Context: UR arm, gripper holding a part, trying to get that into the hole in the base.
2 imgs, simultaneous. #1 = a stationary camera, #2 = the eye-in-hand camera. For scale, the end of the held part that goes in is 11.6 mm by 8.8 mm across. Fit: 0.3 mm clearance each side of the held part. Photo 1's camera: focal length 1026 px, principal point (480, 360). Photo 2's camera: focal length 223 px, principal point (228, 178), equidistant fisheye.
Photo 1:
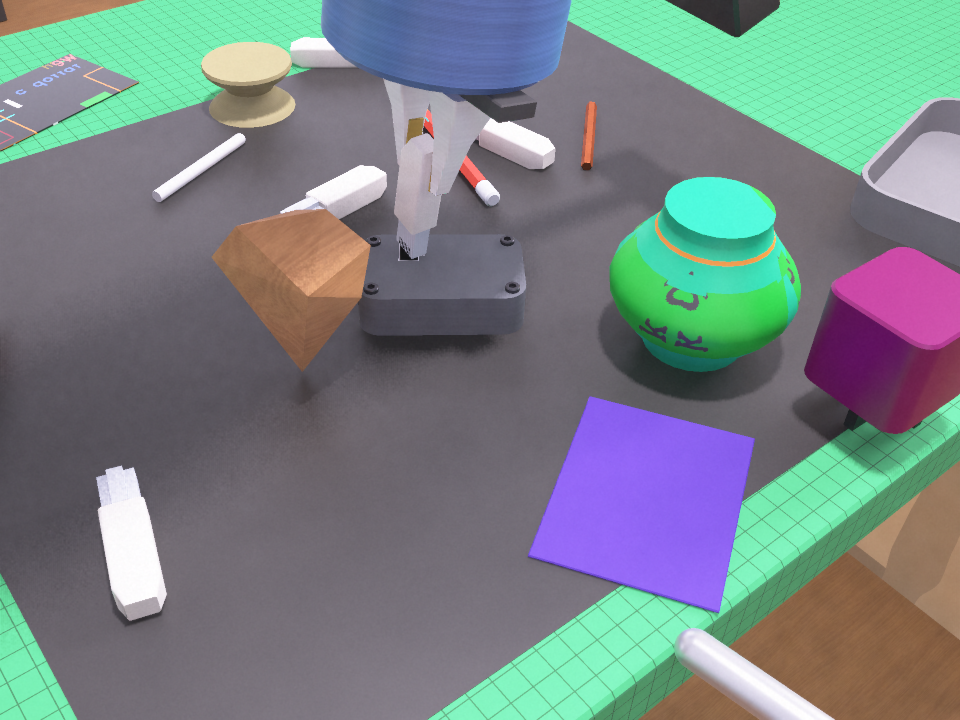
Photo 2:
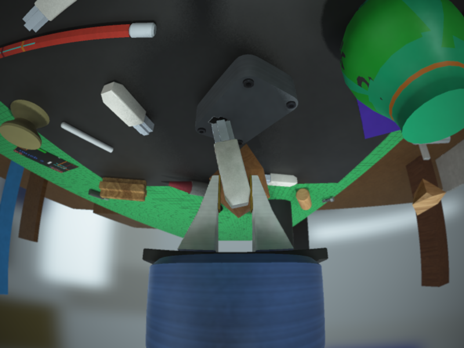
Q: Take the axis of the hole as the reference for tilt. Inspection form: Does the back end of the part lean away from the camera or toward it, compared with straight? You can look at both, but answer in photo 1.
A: The back end leans 10.5° toward the camera.
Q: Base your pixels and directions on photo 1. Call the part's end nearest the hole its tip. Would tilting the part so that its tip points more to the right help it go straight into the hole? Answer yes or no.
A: yes
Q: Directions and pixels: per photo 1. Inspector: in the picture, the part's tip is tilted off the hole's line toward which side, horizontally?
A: Left
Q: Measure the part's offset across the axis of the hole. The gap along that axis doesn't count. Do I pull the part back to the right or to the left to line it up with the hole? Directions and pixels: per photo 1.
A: left
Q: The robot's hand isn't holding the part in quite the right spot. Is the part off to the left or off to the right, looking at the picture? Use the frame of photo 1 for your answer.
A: It's off to the right.
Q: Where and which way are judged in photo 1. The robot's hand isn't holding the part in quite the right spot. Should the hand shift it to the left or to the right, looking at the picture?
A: It should shift it to the left.
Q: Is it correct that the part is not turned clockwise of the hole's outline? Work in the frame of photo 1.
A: Yes
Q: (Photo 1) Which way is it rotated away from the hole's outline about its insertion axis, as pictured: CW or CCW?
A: CCW
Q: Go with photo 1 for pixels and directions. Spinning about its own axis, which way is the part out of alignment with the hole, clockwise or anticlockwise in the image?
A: It's out anticlockwise.
